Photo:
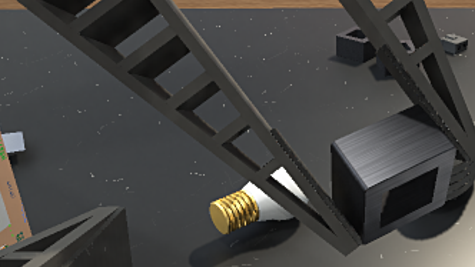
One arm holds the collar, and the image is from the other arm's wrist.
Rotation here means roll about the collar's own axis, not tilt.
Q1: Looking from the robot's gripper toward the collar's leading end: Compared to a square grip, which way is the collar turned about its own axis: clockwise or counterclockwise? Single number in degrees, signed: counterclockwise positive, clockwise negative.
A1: 21

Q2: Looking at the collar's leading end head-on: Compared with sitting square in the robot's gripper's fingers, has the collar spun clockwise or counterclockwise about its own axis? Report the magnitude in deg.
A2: 21 degrees clockwise
